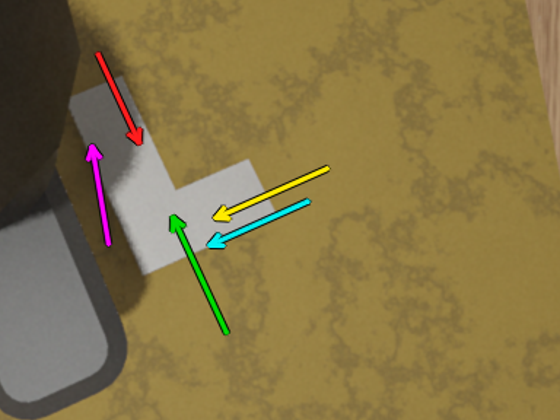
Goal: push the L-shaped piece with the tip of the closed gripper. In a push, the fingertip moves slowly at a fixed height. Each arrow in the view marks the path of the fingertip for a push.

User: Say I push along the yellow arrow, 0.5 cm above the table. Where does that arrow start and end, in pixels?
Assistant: From [327, 168] to [215, 218]

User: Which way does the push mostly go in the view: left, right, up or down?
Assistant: left

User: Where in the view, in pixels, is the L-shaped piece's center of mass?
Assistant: [158, 183]

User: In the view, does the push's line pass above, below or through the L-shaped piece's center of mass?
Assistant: Below it

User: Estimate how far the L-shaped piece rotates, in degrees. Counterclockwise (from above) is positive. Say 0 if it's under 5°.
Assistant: -13
